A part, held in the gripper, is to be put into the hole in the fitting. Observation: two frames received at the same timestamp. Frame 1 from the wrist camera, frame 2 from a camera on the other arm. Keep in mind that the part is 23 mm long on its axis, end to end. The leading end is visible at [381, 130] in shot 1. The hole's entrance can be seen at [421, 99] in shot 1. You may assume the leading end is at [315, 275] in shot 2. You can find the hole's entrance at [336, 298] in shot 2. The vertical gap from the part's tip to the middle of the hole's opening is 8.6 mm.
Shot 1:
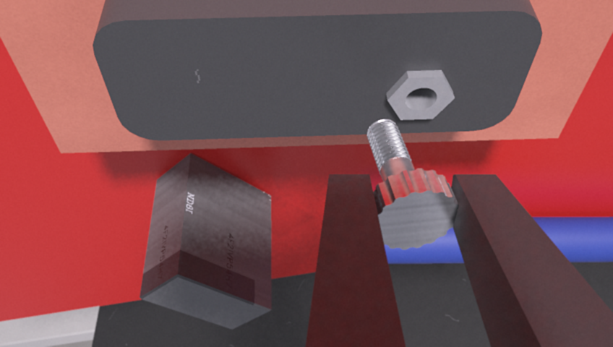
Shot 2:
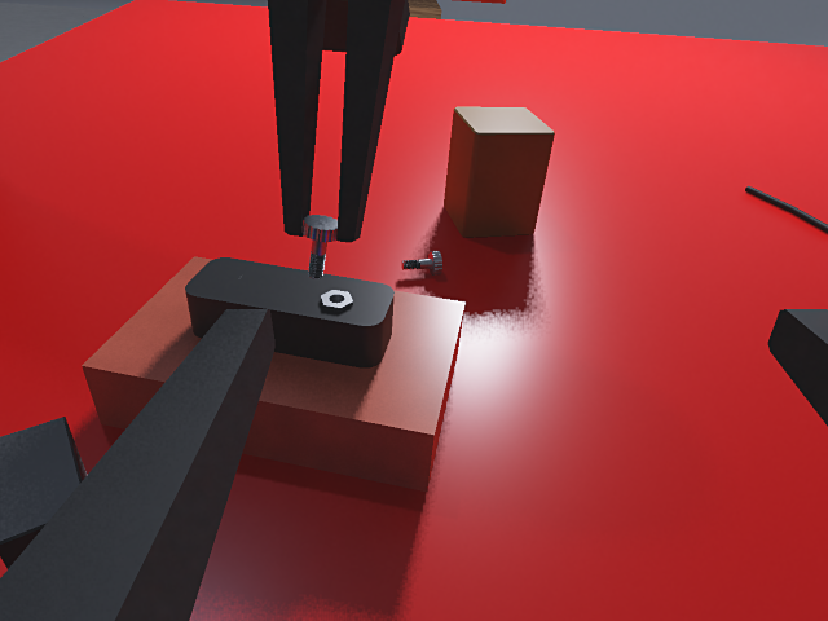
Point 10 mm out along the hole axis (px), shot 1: [429, 137]
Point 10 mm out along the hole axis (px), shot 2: [336, 277]
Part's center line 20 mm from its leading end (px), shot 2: [321, 228]
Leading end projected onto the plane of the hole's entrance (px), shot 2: [315, 294]
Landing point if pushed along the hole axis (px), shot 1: [376, 98]
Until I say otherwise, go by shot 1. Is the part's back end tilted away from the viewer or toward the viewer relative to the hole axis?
Toward
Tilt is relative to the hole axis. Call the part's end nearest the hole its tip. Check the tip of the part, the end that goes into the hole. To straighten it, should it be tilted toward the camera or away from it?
Toward the camera
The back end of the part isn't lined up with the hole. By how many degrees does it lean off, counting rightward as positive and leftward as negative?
+8°
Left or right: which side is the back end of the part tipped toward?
Right
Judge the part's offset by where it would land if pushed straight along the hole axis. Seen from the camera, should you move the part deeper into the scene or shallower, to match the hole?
Deeper
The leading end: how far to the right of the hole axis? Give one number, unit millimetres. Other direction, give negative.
-8.5
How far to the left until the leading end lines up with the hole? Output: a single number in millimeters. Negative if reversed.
-8.5
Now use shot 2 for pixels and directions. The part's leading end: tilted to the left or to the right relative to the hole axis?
Left
